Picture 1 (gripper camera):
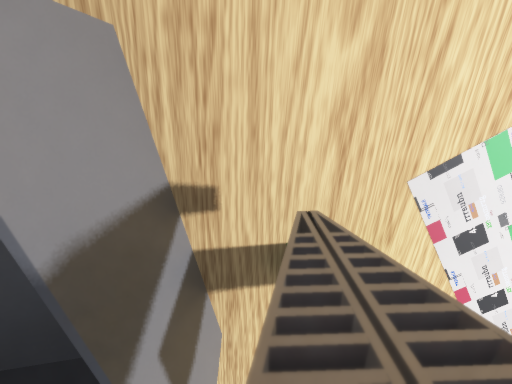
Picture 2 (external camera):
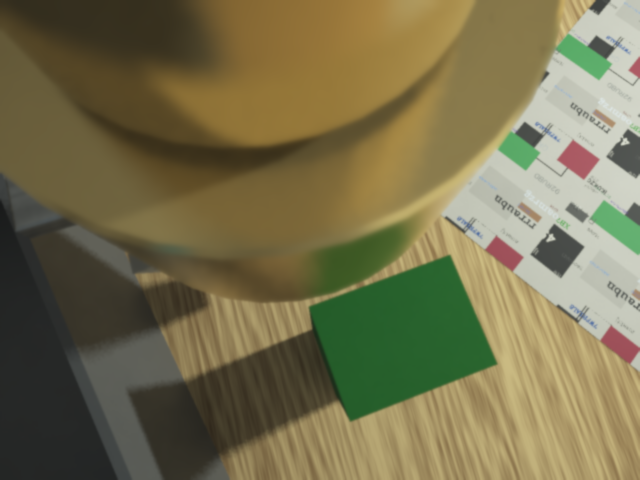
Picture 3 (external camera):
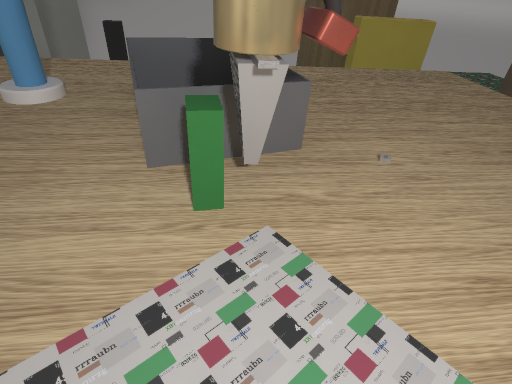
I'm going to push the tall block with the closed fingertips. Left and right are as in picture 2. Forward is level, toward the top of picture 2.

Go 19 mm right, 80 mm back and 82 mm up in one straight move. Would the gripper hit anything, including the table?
Yes.
